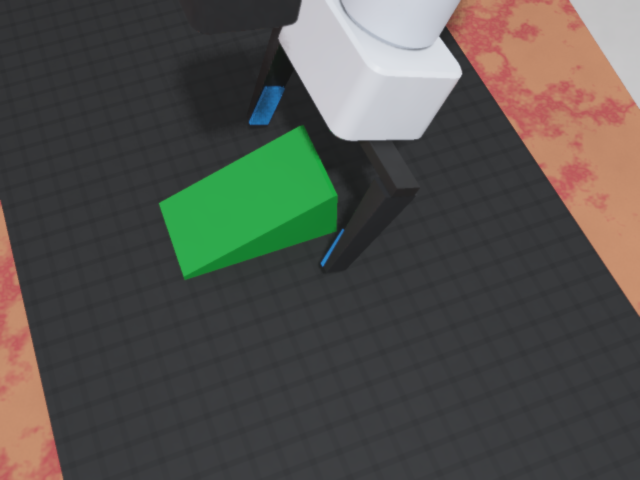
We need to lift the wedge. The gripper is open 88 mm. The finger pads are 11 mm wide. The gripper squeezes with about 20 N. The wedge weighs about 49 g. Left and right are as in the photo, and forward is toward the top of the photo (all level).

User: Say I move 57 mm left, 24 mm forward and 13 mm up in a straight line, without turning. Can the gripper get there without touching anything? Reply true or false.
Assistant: false
